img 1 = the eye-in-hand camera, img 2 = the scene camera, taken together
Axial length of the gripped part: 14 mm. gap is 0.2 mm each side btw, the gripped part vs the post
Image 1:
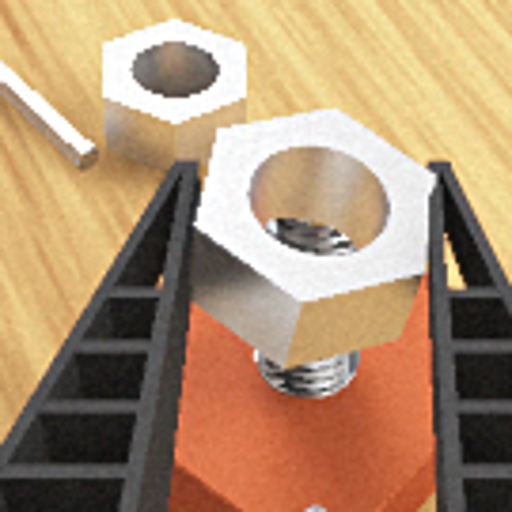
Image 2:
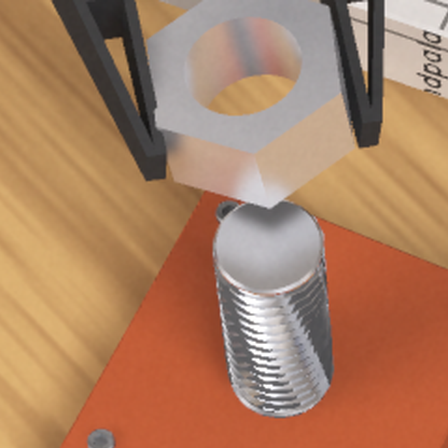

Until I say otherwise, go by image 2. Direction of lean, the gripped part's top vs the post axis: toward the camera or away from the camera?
Away
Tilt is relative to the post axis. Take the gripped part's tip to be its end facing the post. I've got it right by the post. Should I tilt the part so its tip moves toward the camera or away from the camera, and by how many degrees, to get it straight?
Tip away from the camera, 4°
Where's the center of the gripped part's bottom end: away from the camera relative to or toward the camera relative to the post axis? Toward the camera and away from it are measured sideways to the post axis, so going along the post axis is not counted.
Away
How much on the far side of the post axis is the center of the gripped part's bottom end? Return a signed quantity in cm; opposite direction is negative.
1.84
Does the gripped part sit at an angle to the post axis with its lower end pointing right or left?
Right
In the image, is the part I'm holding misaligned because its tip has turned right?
Yes
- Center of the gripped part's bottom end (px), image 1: [300, 270]
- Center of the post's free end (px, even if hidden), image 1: [325, 179]
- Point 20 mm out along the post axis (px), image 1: [337, 61]
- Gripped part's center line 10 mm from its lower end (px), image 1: [314, 218]
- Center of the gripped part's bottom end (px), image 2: [259, 123]
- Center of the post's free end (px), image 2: [268, 244]
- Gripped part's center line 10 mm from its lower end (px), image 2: [247, 81]
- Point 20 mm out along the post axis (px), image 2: [260, 169]
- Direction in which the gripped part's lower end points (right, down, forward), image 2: [0.15, 0.46, 0.87]
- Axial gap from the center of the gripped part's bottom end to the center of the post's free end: 0.20 cm
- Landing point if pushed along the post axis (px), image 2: [260, 130]
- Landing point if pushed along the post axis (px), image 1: [299, 281]
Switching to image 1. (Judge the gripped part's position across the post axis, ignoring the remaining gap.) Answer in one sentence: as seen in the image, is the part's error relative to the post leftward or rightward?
Its error is leftward.
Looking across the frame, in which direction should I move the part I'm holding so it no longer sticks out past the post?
To the right.
